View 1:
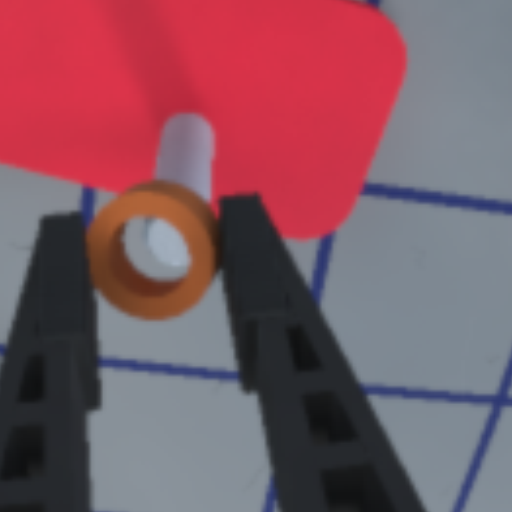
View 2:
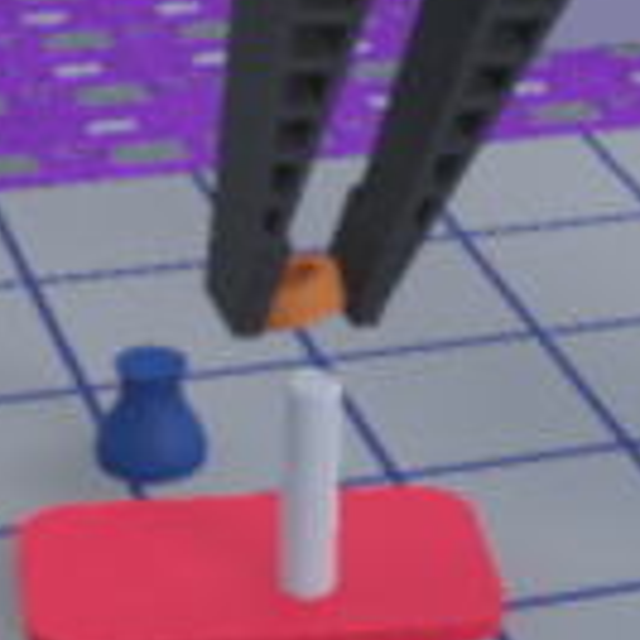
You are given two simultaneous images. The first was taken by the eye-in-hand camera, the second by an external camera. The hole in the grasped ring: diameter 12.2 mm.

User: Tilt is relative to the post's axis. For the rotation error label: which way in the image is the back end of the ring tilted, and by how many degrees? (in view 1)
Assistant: Left, 12°
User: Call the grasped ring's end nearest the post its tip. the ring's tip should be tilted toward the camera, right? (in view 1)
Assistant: yes
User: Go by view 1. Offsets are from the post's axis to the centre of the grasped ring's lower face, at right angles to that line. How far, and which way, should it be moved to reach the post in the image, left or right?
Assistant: 2 mm right
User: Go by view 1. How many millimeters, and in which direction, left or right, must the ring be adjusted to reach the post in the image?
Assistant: 2 mm, right
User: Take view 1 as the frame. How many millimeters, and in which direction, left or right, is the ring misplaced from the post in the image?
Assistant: 2 mm, left
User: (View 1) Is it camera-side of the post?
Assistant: Yes.
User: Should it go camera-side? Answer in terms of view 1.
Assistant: No.
